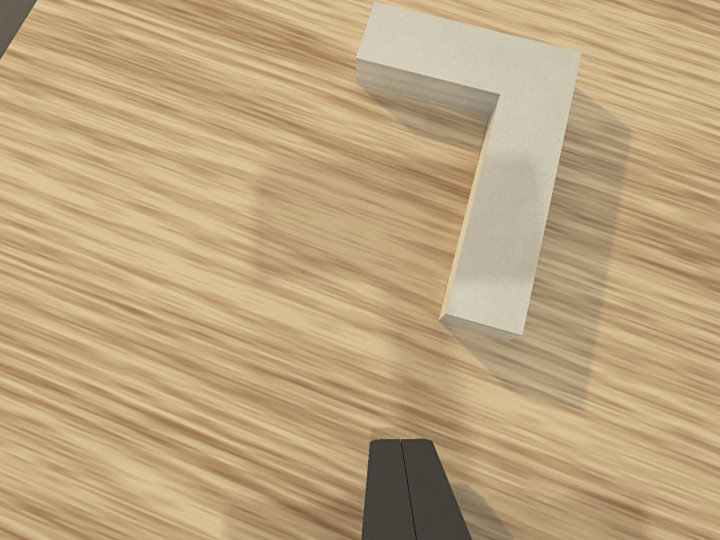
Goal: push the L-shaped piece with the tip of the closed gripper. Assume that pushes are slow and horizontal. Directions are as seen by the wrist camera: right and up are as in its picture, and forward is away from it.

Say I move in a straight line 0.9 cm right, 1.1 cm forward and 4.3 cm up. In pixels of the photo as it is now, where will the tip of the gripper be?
(433, 258)

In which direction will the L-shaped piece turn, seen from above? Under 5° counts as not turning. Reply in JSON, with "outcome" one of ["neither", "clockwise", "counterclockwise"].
{"outcome": "neither"}
